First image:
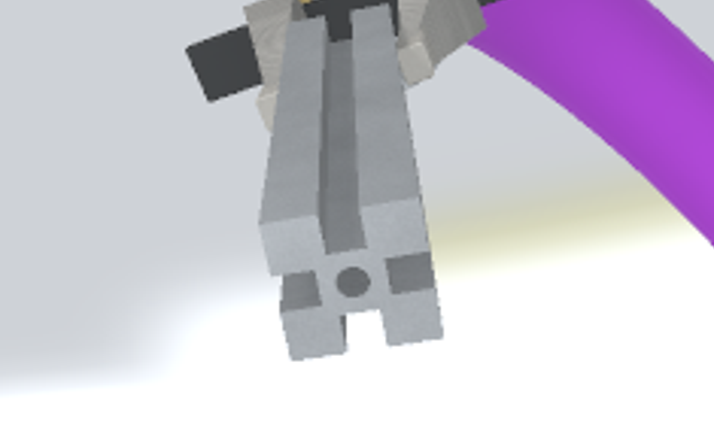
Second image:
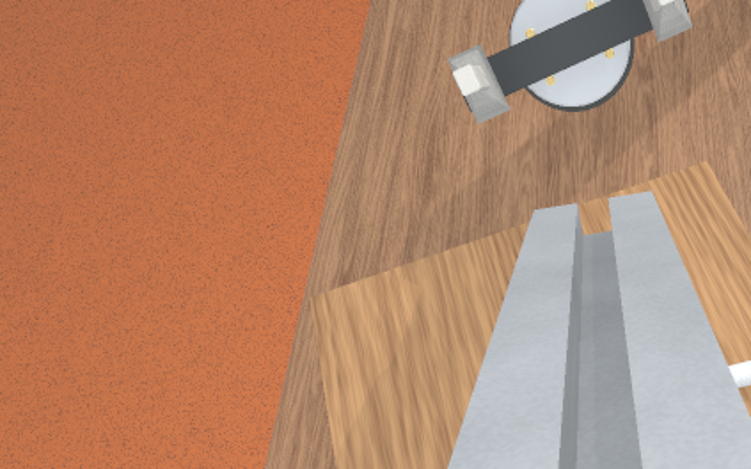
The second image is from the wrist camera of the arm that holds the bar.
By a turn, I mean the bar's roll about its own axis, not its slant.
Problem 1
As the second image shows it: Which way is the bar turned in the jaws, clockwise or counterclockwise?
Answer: Counterclockwise
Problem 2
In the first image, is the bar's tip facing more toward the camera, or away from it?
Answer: Toward
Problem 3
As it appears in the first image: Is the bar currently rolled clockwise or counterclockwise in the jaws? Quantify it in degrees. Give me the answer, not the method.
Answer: Clockwise, 11 degrees
